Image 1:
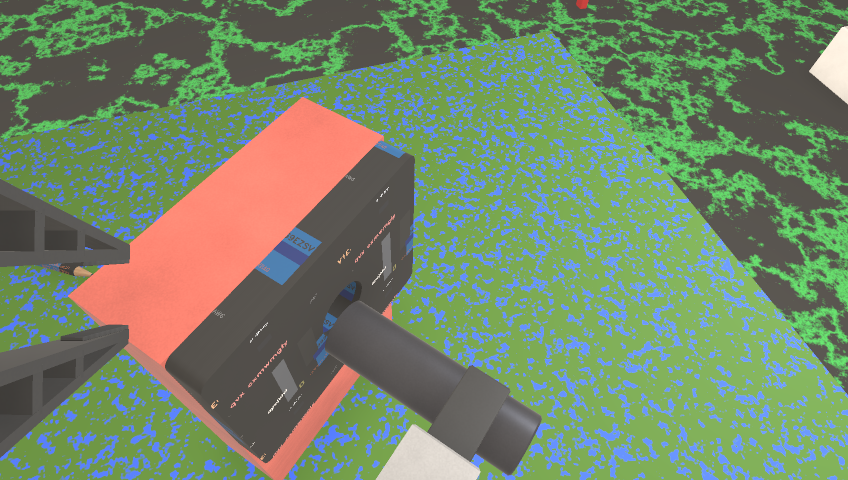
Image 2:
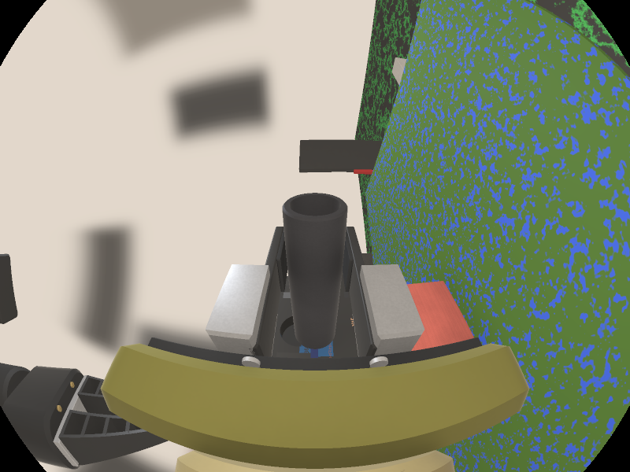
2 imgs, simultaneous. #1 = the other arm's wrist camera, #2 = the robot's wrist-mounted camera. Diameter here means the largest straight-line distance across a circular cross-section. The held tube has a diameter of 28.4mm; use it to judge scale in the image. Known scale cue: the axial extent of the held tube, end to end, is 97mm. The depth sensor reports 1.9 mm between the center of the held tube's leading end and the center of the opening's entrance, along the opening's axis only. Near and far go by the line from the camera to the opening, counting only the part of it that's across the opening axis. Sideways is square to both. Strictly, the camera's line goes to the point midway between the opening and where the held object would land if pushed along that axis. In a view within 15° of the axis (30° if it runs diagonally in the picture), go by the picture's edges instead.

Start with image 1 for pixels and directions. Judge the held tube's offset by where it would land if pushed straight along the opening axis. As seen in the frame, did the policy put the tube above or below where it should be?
Below
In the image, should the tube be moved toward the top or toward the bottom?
Top
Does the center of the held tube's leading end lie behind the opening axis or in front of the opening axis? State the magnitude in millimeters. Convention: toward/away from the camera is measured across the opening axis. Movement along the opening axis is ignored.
9.4 mm behind
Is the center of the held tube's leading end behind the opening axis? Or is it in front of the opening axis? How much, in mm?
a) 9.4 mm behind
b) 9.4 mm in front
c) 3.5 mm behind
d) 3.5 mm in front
a
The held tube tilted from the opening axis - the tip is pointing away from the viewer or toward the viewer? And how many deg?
1° toward
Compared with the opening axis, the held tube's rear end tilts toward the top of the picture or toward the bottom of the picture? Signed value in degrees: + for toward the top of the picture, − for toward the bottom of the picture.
-1
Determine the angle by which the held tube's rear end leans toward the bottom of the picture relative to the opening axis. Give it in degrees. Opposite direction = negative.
1
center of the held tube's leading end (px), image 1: (344, 326)
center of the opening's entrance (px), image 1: (343, 308)
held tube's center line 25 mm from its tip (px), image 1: (387, 355)
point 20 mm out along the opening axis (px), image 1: (378, 330)
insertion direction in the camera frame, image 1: [-0.84, -0.45, 0.29]
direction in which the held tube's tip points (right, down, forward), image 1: [-0.83, -0.48, 0.28]
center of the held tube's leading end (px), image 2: (314, 332)
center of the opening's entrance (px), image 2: (299, 329)
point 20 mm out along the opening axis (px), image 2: (297, 313)
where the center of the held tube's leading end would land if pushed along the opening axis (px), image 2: (315, 333)
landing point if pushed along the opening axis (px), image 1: (341, 324)
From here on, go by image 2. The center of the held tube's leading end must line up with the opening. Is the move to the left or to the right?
left
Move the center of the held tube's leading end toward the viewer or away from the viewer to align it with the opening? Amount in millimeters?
4.3 mm away
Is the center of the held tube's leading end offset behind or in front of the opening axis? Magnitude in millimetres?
4.3 mm in front
